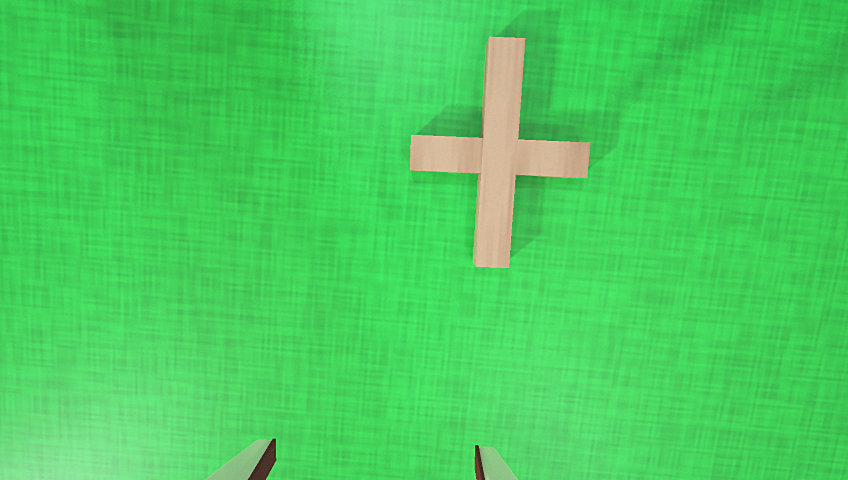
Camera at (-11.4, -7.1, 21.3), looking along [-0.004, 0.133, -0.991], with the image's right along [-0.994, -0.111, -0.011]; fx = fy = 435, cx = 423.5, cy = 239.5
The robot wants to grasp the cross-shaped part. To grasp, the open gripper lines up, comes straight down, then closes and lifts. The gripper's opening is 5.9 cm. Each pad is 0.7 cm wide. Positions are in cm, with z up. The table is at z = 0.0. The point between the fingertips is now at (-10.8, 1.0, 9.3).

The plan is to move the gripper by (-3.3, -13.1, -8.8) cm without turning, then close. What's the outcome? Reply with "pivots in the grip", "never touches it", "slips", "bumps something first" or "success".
success

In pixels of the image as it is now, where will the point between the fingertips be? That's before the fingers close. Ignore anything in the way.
(497, 77)
